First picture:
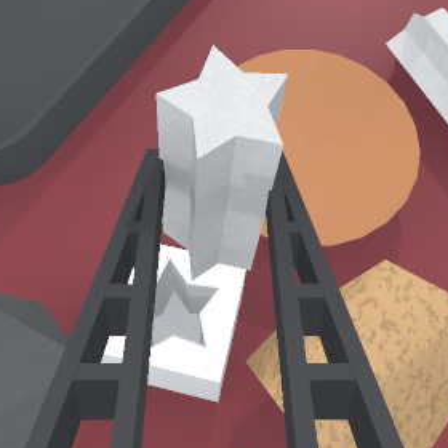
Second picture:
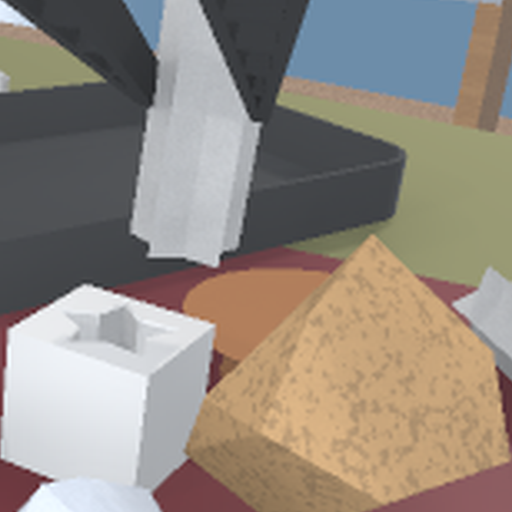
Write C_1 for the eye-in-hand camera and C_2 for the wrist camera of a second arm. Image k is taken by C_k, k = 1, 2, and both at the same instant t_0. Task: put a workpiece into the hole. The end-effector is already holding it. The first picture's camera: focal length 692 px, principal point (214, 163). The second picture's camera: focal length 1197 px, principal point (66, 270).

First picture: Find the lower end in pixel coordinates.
(212, 237)
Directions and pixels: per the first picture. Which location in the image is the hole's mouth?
(172, 306)
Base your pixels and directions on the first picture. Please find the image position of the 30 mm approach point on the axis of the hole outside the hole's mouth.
(167, 274)
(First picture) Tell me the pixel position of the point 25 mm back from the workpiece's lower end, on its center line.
(216, 200)
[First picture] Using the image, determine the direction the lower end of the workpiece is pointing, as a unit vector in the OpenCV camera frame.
[-0.04, 0.48, 0.88]
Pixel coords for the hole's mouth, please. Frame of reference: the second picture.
(114, 326)
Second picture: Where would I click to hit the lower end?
(183, 246)
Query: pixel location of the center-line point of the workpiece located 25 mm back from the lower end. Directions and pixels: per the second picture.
(199, 152)
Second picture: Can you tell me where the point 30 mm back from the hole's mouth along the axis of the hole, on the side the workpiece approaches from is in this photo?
(126, 215)
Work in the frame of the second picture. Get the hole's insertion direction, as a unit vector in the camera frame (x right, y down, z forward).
[-0.08, 0.92, 0.38]
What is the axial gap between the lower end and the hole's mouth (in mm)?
19.1
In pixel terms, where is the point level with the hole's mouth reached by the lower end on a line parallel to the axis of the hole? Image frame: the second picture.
(174, 314)
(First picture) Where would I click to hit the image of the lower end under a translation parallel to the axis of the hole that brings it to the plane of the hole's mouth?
(212, 260)
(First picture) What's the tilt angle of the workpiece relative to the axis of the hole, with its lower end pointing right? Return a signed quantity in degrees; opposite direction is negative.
-2
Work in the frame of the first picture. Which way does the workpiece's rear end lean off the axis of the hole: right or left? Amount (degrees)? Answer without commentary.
2 deg right
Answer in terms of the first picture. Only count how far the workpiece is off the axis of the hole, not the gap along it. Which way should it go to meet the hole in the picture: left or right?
Left
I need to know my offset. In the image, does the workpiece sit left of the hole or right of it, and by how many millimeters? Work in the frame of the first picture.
Right of it, 13.1 mm
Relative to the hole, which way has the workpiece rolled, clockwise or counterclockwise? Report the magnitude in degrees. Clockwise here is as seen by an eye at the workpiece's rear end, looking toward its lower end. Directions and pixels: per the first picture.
7 deg counterclockwise
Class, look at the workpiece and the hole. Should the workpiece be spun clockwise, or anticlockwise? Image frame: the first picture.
clockwise
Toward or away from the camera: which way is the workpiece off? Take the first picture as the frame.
Away from the camera
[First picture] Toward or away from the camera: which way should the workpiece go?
Toward the camera
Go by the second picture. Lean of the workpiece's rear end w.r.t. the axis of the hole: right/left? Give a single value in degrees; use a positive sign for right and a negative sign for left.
2
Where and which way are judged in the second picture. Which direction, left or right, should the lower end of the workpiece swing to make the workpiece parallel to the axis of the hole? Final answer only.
Right
